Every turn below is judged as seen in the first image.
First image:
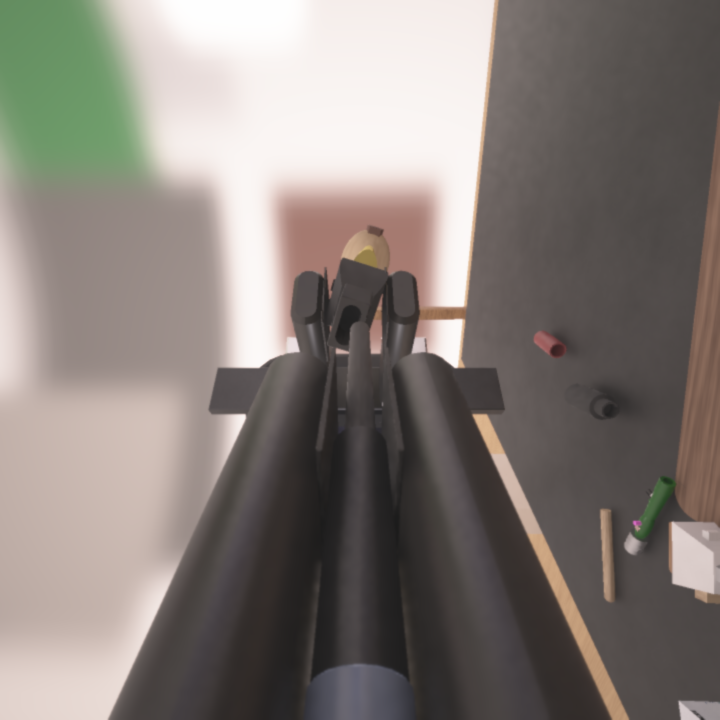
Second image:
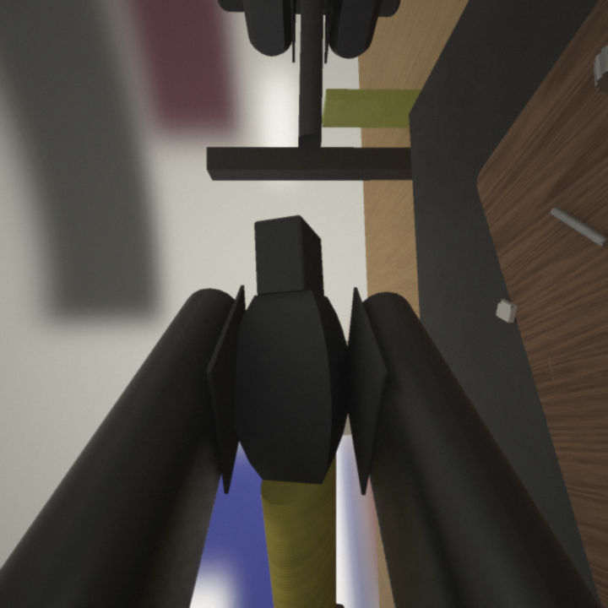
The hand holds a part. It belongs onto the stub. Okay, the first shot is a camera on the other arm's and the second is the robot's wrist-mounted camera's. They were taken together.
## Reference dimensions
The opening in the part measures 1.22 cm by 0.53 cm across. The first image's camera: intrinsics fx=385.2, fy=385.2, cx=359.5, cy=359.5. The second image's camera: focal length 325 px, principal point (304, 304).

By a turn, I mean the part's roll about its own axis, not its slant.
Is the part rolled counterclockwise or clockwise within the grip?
Clockwise
